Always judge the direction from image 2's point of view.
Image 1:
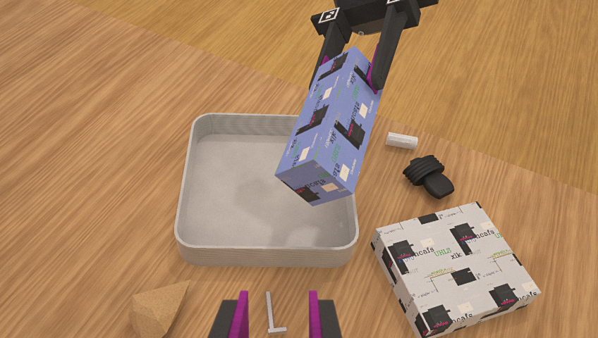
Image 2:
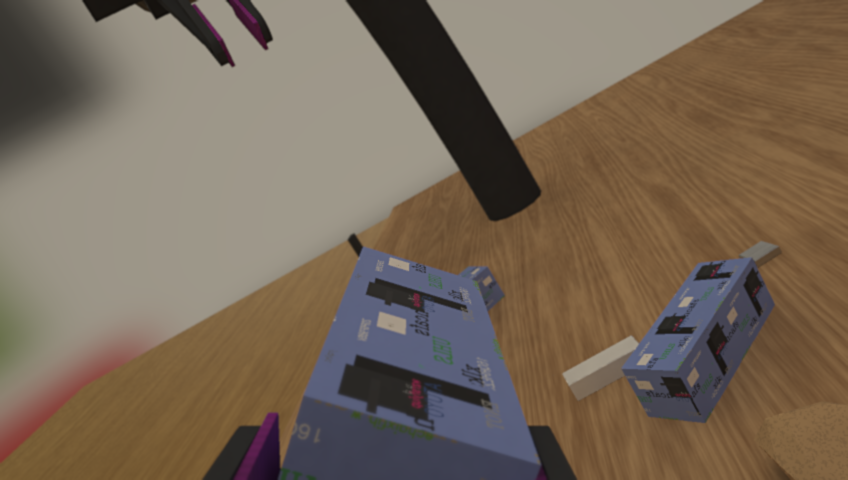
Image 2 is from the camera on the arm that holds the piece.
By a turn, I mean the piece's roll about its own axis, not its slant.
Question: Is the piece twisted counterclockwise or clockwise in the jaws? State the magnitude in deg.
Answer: 17 deg clockwise

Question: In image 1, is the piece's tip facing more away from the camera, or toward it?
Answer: Toward
